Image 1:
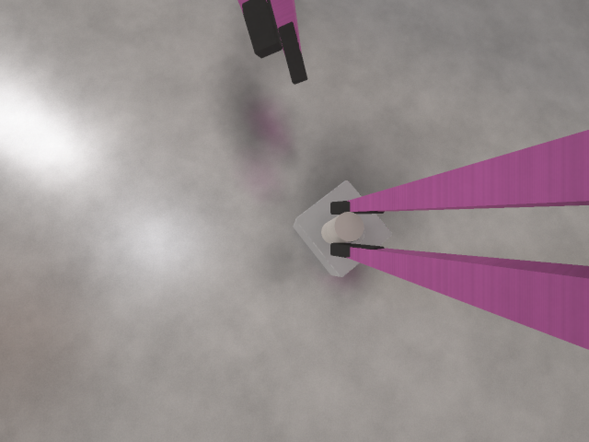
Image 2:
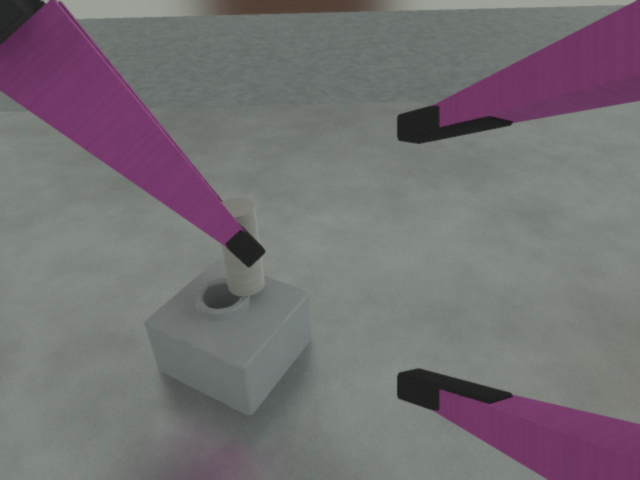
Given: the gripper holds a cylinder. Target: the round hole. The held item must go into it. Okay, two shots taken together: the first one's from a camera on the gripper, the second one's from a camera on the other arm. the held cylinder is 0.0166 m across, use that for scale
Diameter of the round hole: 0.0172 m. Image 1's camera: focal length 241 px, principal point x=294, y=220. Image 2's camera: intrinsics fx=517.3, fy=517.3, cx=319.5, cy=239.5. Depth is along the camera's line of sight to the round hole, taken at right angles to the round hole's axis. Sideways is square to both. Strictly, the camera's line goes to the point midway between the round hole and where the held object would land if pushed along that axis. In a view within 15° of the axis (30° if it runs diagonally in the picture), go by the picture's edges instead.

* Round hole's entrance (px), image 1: x=348, y=230
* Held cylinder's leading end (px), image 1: x=332, y=232
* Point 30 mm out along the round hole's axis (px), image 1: x=362, y=223
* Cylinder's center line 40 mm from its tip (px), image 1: x=349, y=226
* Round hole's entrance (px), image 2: x=221, y=294
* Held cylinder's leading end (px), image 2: x=246, y=284
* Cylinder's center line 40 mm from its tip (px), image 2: x=234, y=208
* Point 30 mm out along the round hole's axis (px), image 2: x=212, y=240
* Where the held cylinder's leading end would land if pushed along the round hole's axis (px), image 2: x=246, y=285
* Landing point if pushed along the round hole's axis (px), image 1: x=332, y=232
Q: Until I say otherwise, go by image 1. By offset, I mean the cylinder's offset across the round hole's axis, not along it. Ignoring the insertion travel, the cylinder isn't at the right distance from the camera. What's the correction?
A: Move it farther from the camera.
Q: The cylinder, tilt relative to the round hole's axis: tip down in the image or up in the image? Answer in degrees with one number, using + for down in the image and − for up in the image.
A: -3
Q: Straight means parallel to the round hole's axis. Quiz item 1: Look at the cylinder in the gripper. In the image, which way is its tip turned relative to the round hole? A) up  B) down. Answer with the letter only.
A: A
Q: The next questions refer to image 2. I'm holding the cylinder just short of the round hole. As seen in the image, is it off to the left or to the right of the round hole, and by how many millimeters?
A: To the right, 11.6 mm
